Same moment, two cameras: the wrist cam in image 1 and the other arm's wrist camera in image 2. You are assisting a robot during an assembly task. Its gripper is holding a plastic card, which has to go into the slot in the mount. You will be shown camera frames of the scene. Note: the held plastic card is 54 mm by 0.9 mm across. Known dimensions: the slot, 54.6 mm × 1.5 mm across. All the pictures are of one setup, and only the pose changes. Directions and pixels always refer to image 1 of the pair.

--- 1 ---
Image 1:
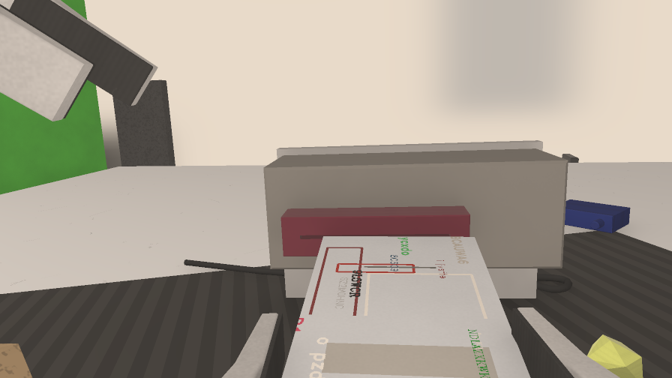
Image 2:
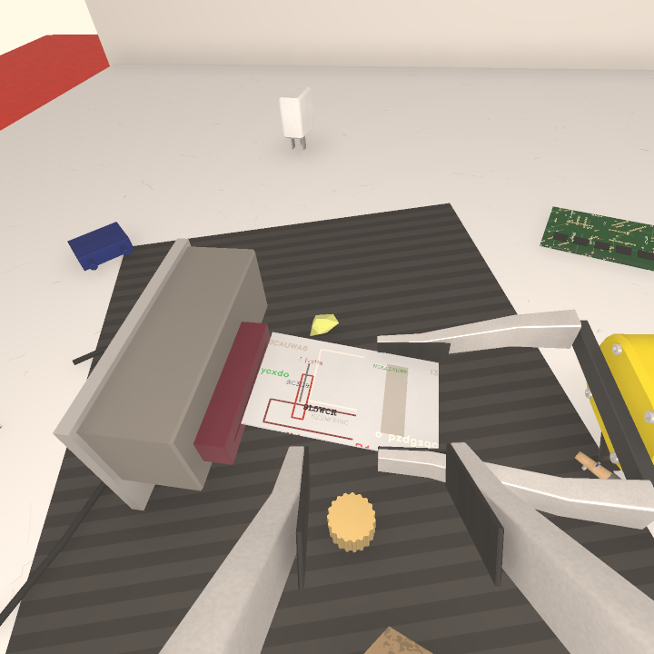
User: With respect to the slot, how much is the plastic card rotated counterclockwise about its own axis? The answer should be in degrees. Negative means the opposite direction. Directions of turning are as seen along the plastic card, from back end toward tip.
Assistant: -0.6
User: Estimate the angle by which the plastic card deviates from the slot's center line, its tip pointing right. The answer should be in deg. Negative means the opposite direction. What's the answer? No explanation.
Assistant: 0.8
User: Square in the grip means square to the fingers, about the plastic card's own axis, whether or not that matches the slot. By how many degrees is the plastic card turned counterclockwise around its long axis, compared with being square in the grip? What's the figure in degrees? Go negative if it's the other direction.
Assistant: 0.8
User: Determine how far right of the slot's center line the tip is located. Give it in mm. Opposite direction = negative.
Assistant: 8
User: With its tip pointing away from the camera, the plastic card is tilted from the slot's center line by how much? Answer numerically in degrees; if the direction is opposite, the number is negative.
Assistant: -8.4
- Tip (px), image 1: (397, 237)

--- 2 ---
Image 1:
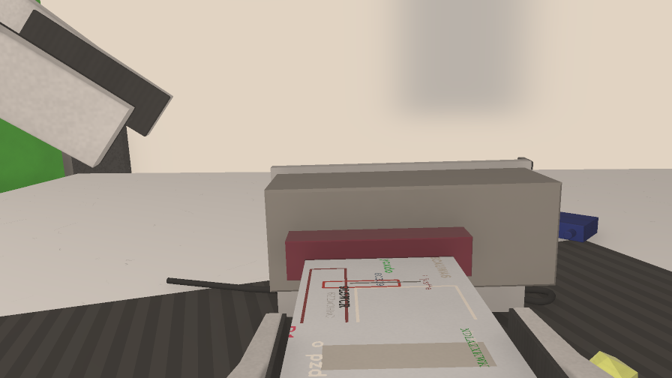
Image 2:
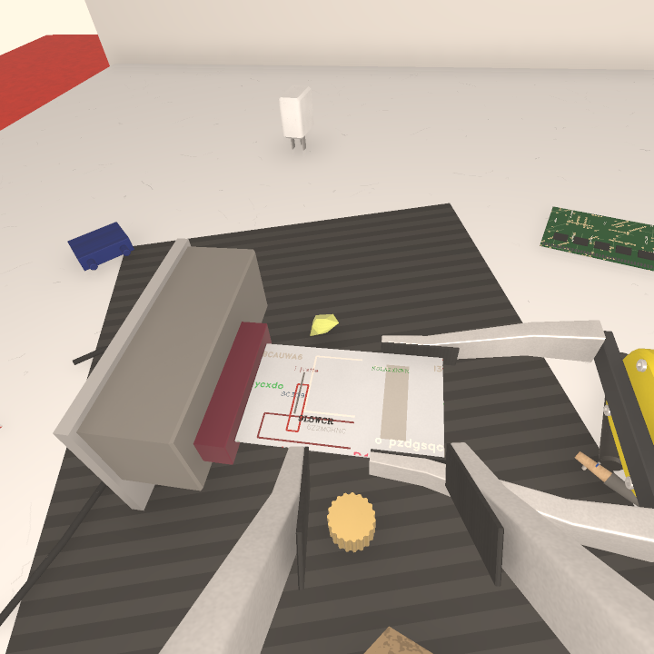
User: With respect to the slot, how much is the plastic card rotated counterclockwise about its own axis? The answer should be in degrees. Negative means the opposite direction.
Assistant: 0.0
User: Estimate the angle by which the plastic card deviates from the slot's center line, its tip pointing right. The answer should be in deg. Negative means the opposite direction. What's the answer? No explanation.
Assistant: 0.0
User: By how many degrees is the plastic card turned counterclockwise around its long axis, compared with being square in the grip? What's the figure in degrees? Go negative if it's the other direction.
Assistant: 0.0
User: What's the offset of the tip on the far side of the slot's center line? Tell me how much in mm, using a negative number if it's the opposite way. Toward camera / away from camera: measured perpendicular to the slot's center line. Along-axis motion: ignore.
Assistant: 0
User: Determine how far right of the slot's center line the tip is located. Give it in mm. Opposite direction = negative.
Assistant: 0
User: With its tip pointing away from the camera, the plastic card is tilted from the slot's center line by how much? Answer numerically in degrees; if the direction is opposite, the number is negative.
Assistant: 0.0
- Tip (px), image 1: (379, 259)

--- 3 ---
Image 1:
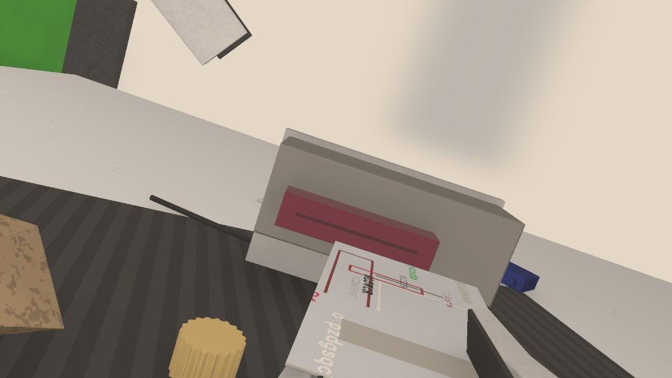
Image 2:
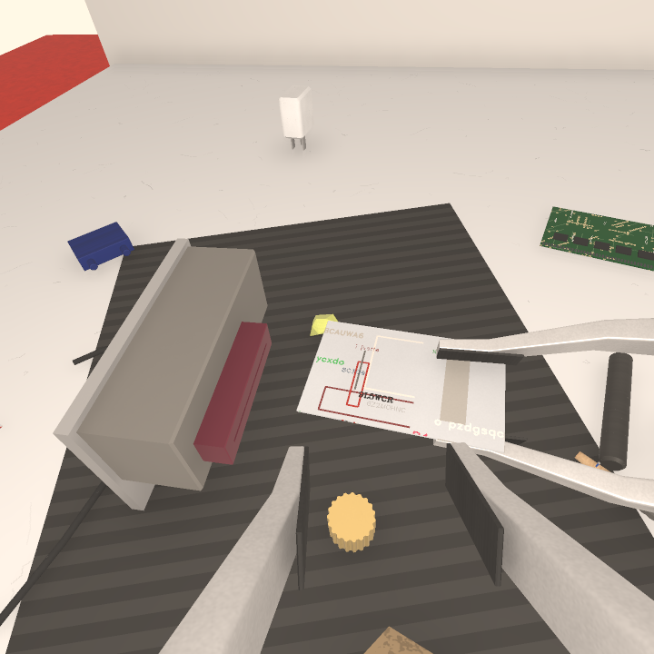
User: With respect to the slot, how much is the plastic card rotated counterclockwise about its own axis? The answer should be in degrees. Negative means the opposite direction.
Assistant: 1.4
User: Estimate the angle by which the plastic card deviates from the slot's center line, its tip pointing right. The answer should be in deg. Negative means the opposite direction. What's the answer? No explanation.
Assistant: 4.9
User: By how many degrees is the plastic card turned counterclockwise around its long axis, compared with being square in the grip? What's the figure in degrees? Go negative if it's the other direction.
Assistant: -18.7
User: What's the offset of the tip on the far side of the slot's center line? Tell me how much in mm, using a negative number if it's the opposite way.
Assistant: 8
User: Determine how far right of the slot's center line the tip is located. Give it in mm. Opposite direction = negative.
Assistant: 15
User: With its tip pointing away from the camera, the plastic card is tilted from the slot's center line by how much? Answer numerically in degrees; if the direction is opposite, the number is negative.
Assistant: 3.4
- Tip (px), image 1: (405, 264)

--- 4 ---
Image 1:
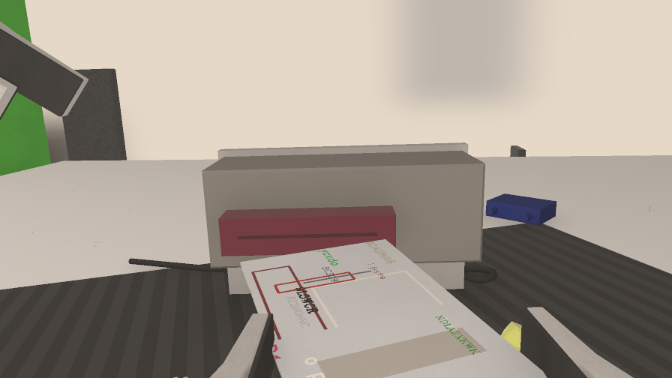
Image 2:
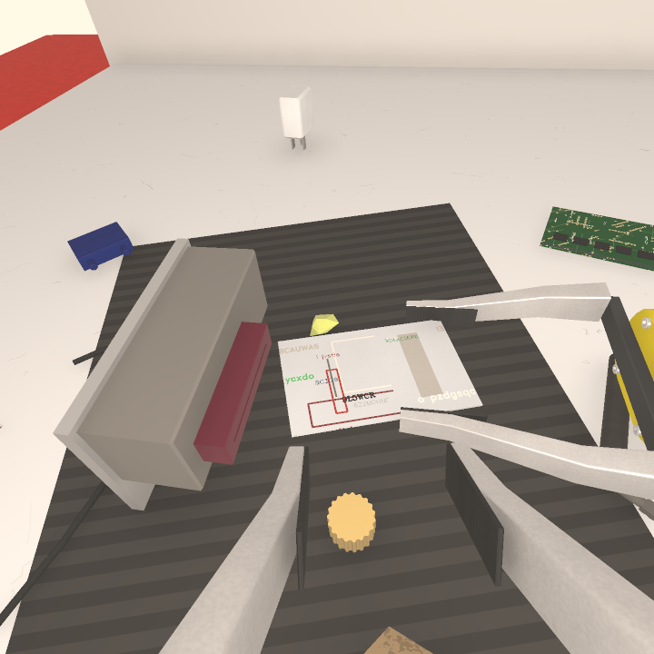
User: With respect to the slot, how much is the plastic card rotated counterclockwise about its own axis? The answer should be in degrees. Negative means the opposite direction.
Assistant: 0.0
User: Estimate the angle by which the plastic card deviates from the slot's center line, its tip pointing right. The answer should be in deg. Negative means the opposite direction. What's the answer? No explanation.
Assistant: -20.2
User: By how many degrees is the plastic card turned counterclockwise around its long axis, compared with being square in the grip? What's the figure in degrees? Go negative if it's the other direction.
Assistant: -0.7
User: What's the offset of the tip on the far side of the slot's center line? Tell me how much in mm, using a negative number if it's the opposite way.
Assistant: 0
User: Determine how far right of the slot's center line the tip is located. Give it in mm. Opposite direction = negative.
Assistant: 4
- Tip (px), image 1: (316, 250)
